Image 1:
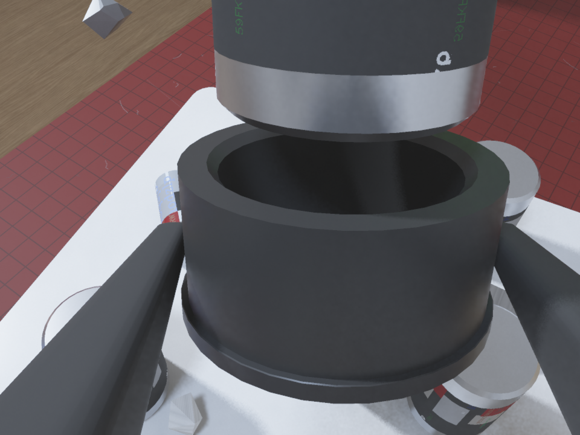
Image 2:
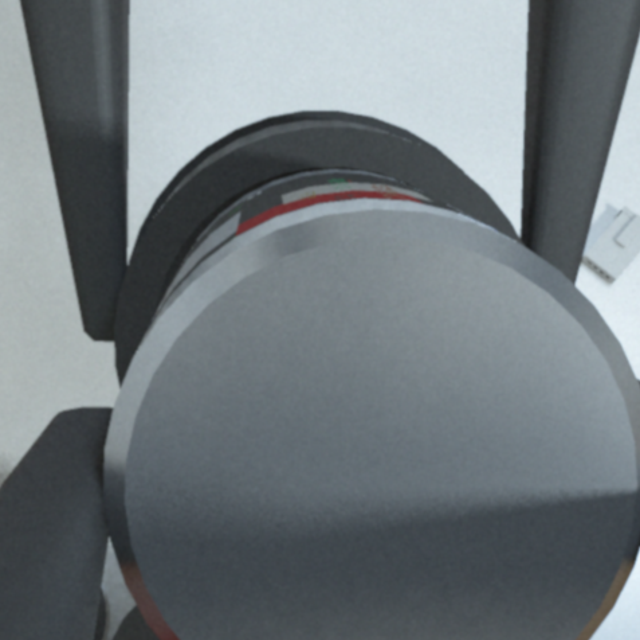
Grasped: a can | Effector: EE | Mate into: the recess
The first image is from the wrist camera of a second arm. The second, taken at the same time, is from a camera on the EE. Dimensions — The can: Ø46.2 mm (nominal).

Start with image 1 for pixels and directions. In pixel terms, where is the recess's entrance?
(340, 157)

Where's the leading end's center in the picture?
(345, 103)

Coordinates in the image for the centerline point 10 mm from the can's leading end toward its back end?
(348, 46)

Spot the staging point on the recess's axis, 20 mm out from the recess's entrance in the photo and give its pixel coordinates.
(344, 52)

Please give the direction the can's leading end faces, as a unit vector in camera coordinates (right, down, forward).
[-0.01, 0.89, 0.46]

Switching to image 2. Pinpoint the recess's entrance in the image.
(330, 346)

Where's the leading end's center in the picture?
(334, 341)

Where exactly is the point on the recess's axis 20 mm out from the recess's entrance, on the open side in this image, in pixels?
(339, 379)

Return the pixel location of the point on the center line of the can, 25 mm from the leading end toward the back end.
(346, 380)

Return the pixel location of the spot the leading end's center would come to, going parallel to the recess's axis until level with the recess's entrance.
(329, 324)

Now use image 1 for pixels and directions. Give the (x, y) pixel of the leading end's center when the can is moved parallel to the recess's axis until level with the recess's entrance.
(342, 163)

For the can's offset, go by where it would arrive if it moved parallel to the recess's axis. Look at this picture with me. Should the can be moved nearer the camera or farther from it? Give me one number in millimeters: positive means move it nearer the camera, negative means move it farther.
-3.3 mm

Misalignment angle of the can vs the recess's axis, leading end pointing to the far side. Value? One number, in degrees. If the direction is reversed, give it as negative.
1
